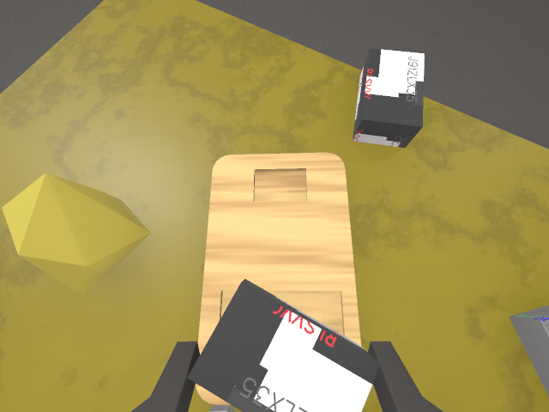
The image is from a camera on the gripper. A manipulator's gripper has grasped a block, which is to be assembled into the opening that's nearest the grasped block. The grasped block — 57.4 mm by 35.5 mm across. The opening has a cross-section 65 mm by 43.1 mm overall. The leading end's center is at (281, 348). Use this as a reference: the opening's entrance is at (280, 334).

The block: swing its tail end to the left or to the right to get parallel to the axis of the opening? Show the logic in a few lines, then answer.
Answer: Leading end at (281, 348)
20 mm back along its center line: (285, 366)
If it were straight, that would be at (280, 361)
The difference has a component of 5.6 px to the right
At about 2.79 px/mm, that's 5.6 / 2.79 = 2.0 mm
Its tail end leans asin(2.0 / 20) = 6° that way, so its leading end points to the left
Final answer: Left
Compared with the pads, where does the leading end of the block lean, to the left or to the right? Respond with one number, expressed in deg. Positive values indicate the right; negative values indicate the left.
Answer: -3
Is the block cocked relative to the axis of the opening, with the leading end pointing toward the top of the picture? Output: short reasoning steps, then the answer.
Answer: Leading end at (281, 348)
20 mm back along its center line: (285, 366)
If it were straight, that would be at (280, 361)
The difference has a component of 6.0 px toward the bottom of the picture
At about 3.17 px/mm, that's 6.0 / 3.17 = 1.9 mm
Its tail end leans asin(1.9 / 20) = 5° that way, so its leading end points toward the top of the picture
Final answer: Yes
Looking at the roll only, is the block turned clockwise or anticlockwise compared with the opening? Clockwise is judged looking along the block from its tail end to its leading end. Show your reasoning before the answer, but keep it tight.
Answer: Across its leading end, its midline runs from (224, 314) to (339, 382)
Matched to the opening, that would run from (215, 349) to (346, 347)
So it's rolled about 29° clockwise
Final answer: Clockwise
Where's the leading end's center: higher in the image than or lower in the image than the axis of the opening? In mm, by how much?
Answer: 2.2 mm lower
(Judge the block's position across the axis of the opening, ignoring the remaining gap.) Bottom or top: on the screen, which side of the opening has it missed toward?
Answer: bottom
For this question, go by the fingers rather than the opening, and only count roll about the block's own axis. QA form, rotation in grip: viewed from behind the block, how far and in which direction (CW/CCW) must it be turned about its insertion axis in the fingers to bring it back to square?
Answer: 29° CCW
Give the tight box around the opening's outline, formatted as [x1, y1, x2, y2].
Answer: [215, 290, 348, 384]
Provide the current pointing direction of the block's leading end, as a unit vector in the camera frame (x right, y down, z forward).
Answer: [-0.05, 0.20, 0.98]
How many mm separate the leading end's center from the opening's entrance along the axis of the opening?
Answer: Unclear when looking along the axis: roughly 9 to 24 mm. A look from the side would help.
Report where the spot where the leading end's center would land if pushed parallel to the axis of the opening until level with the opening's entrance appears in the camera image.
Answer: (282, 339)
